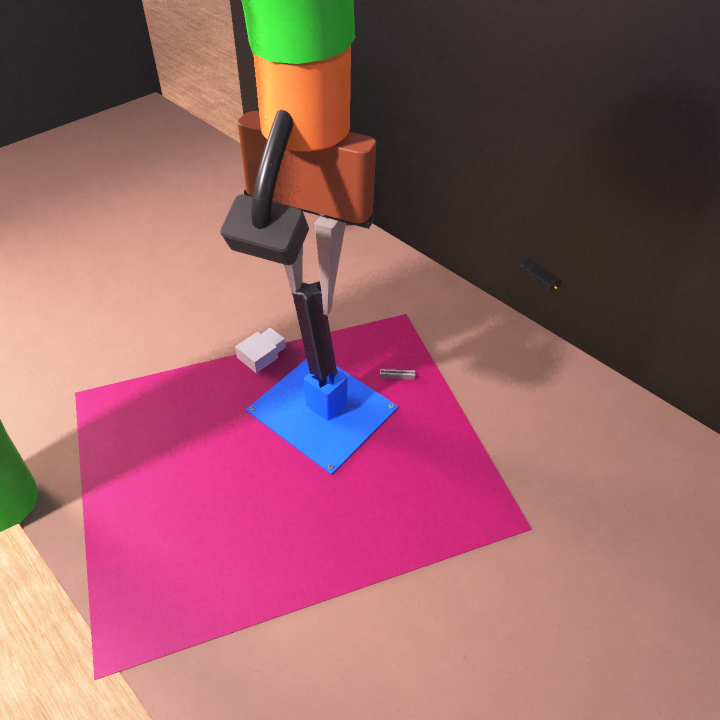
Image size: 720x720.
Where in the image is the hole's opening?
[325, 377]
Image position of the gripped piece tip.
[324, 371]
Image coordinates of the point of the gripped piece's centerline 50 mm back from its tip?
[317, 337]
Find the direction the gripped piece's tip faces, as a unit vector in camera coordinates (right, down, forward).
[0.10, 0.71, 0.70]
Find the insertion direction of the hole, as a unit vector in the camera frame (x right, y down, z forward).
[-0.02, 0.66, 0.75]
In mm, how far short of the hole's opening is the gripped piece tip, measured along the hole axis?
12.4 mm
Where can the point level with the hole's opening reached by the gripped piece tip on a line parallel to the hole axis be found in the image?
[324, 378]
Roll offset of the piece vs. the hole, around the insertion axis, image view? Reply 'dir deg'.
ccw 17
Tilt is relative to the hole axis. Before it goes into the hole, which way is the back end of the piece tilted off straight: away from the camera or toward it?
The back end is tilted 4° away from the camera.
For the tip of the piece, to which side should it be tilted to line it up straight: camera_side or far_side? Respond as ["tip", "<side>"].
["tip", "far_side"]
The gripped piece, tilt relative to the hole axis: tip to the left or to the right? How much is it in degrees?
right, 7°
